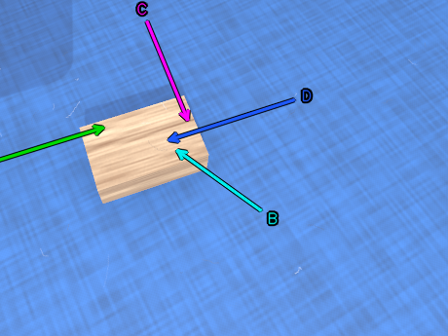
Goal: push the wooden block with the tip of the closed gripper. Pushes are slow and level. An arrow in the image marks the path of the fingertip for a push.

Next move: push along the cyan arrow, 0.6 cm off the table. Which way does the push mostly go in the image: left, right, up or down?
left

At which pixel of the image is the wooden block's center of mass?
(144, 148)

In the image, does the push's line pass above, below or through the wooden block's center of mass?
Above it

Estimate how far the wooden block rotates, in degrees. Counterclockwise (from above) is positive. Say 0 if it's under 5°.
27
